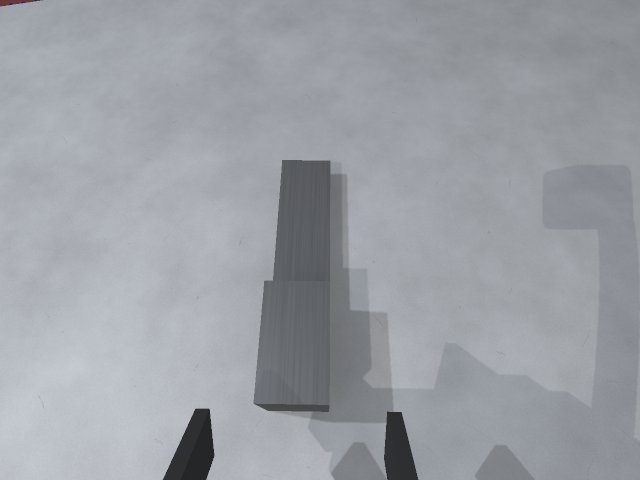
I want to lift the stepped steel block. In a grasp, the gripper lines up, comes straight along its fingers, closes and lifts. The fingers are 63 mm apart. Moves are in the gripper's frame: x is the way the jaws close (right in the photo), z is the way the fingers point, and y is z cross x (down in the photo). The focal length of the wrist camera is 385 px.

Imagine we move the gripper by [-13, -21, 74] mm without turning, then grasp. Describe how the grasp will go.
It's held firmly, and lifts cleanly.

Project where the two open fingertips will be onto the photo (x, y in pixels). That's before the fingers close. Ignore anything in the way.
[224, 291] and [342, 292]
